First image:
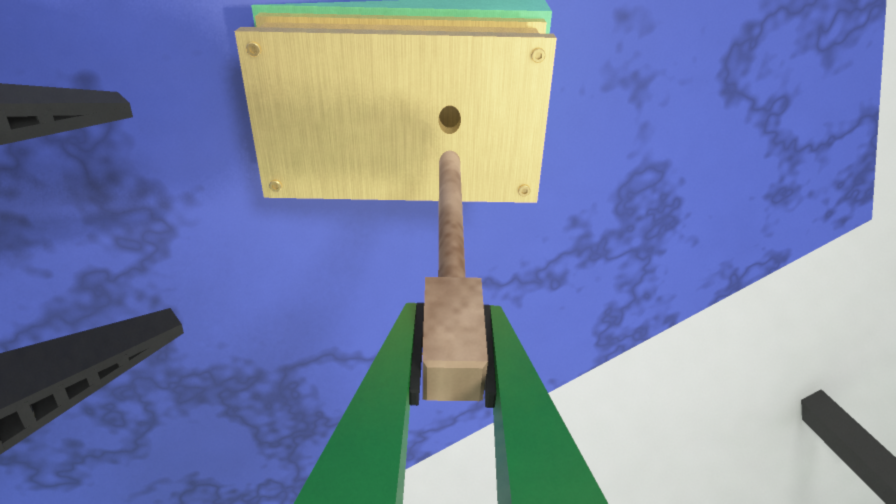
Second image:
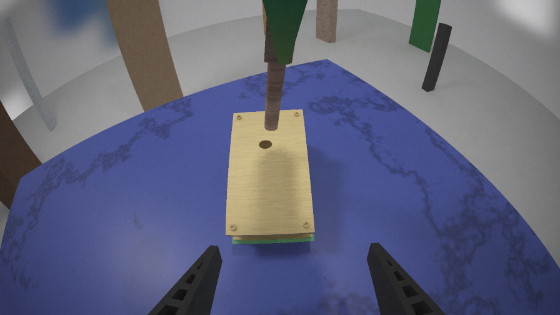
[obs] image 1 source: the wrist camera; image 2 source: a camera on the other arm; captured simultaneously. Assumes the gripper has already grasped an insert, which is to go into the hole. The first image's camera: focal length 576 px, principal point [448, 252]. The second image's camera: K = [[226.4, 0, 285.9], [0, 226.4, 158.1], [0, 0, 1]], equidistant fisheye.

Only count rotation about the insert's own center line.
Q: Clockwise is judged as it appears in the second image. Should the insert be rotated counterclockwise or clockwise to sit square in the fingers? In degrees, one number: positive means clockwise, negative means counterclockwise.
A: 0

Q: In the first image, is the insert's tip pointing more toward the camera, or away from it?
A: Away

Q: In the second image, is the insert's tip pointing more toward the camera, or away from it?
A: Away

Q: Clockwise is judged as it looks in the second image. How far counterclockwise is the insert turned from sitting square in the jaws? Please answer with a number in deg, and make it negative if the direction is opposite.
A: 0
